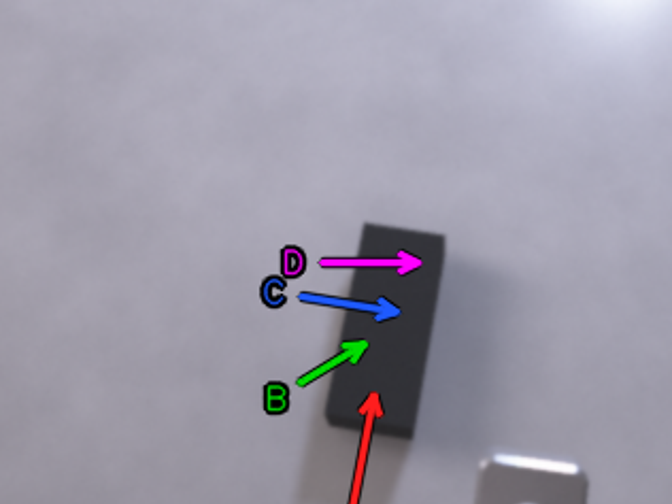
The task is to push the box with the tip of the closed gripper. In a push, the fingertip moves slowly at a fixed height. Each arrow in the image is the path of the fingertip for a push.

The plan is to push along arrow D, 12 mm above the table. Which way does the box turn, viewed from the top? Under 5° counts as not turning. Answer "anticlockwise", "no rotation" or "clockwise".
clockwise
